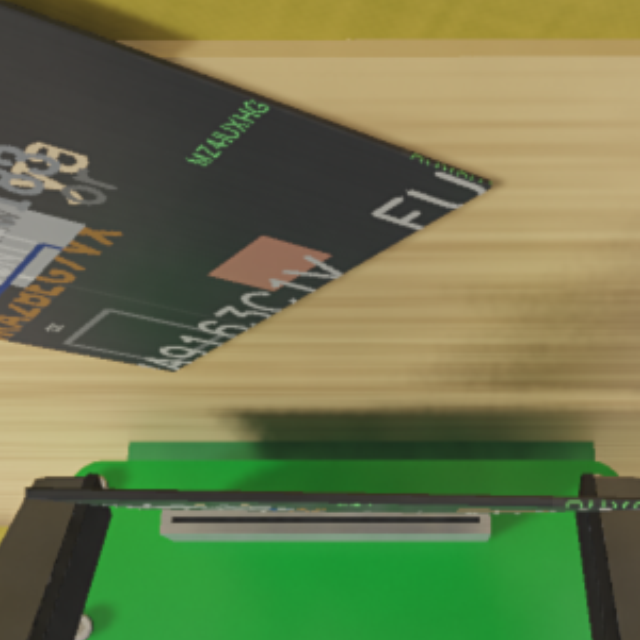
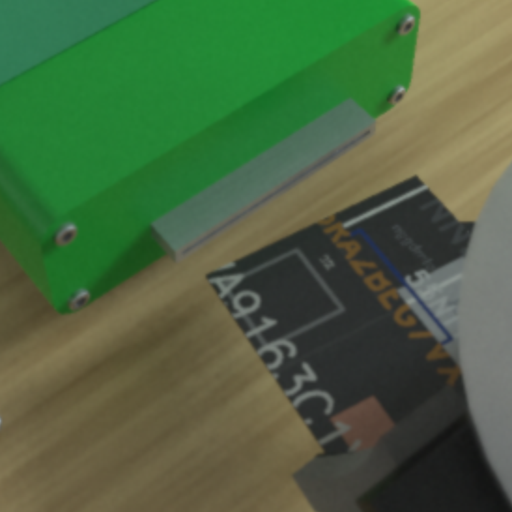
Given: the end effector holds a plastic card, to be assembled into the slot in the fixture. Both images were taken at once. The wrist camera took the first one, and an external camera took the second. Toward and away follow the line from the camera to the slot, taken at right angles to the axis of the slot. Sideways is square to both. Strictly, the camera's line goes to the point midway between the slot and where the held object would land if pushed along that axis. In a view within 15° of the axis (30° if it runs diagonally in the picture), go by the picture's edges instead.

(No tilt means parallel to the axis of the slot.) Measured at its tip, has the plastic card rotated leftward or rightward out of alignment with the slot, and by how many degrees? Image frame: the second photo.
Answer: Rightward, 5°

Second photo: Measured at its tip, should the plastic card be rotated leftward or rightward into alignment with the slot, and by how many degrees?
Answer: Leftward, 5°

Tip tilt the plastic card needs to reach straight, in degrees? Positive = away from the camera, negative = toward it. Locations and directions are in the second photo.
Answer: -12°

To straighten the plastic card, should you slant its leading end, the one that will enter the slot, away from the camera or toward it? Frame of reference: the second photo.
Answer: toward

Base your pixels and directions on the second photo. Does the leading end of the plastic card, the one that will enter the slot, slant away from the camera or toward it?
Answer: away
